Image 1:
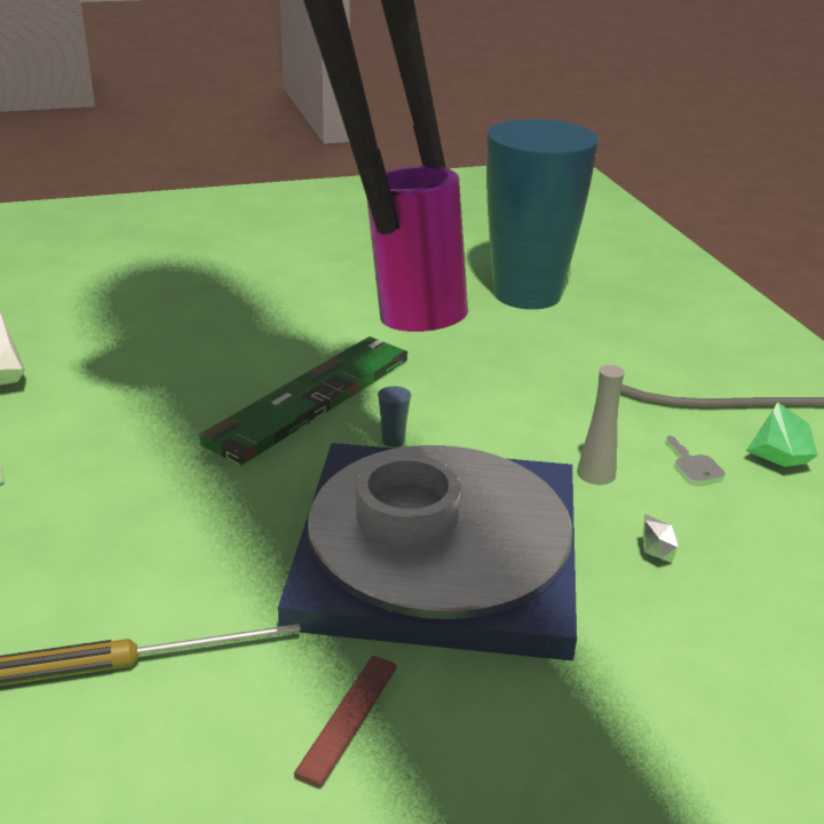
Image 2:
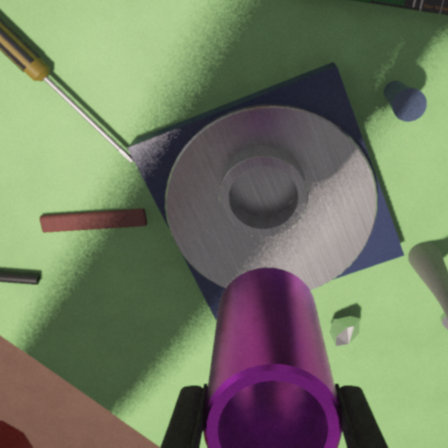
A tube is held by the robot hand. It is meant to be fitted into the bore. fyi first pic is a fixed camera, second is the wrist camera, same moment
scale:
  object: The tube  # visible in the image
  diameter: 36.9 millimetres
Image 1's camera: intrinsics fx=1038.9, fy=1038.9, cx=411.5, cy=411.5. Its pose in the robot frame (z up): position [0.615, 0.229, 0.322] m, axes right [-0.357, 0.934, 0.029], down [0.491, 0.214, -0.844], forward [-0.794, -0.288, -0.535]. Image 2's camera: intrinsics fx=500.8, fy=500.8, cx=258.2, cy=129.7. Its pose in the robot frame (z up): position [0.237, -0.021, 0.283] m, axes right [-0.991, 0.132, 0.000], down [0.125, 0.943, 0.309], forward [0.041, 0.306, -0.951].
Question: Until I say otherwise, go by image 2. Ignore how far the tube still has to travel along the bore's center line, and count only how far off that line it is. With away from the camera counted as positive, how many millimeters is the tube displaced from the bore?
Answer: 4.6 mm
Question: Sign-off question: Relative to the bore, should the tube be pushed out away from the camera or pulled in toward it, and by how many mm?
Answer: In toward the camera, 4.6 mm
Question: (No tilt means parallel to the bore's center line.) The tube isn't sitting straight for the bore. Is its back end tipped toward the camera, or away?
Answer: Toward
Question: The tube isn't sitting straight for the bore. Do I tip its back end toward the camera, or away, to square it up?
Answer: Away
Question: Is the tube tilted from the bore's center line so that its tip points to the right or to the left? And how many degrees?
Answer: left, 1°
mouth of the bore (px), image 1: [408, 483]
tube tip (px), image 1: [424, 313]
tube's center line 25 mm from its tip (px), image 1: [419, 256]
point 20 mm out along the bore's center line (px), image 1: [409, 448]
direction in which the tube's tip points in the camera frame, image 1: [0.09, 0.88, 0.47]
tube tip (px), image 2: [267, 313]
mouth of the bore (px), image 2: [263, 198]
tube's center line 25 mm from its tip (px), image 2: [269, 354]
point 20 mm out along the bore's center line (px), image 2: [263, 215]
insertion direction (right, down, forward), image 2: [0.00, -0.31, 0.95]
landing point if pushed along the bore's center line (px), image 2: [264, 205]
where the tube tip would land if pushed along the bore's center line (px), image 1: [417, 486]
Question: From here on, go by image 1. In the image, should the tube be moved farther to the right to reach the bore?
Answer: No
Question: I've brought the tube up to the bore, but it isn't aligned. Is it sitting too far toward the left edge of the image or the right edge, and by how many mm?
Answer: The right edge, 4.3 mm
